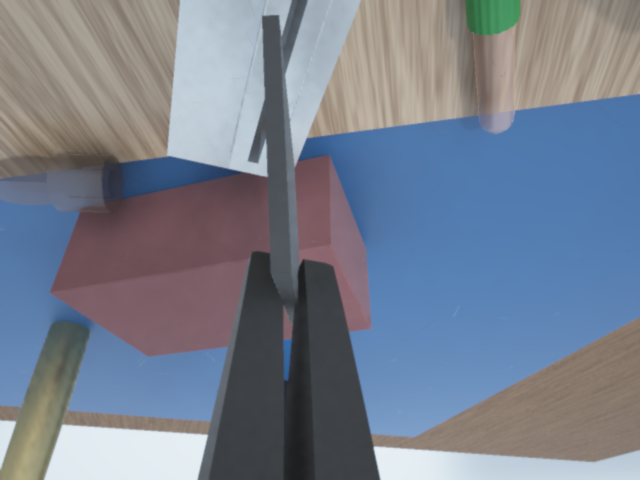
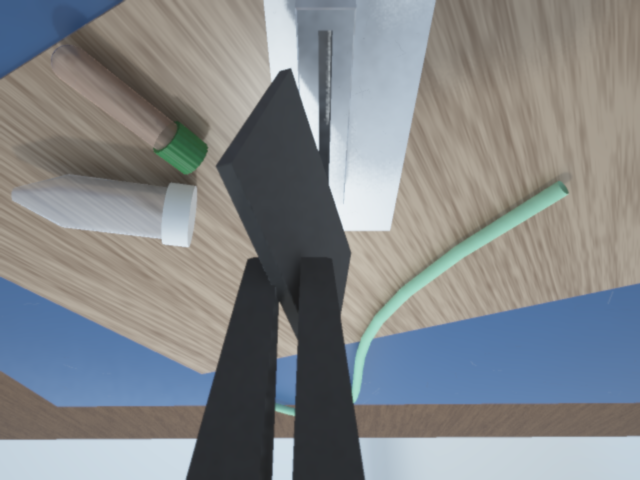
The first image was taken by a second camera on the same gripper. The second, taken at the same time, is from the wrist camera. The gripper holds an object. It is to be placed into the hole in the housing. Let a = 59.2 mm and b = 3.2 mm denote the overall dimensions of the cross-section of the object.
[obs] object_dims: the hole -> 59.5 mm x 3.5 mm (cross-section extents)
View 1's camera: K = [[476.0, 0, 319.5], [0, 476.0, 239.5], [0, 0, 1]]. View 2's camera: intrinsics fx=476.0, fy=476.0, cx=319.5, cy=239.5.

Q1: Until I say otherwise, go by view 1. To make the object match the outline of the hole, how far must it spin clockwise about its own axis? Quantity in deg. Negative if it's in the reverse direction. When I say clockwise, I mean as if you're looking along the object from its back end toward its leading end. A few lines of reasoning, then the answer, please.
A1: Across its leading end, its midline runs from [275, 106] to [288, 105]
Matched to the hole, that would run from [275, 105] to [288, 107]
So it's rolled about 18° counterclockwise
=> 18

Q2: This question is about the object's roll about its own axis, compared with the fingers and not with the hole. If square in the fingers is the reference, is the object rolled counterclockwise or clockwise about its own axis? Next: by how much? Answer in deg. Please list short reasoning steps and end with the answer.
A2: Across its leading end, its midline runs from [275, 106] to [288, 105]
Square in the fingers, that would run from [275, 105] to [288, 107]
So it's rolled about 17° counterclockwise
=> 17° counterclockwise

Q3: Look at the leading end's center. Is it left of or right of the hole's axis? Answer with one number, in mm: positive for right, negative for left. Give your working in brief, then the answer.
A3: Leading end at [281, 106], hole at [274, 86]
Gap along the axis ≈ 13.3 mm
Pushed straight in, it lands at [284, 72]
Its miss has a component of 8.3 px right
Scale that way ≈ 3.85 px/mm
Offset = 8.3 / 3.85 = 2.2 mm
=> 2.2

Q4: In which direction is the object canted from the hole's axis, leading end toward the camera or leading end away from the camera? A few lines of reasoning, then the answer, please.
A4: If it were straight, the object would be seen about 39° from end-on
It's seen about 57° from end-on
Its back end leans 57 - 39 = 18° away from the camera, so its leading end points toward the camera
=> toward

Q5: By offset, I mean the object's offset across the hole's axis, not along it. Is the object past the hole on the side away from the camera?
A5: No

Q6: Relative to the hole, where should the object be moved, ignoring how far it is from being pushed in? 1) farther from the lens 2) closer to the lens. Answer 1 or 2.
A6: 1
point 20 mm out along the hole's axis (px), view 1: [270, 138]
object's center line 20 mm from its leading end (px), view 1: [285, 182]
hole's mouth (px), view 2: [324, 127]
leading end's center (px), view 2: [319, 172]
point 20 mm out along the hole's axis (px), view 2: [324, 178]
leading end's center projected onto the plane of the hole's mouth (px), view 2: [319, 139]
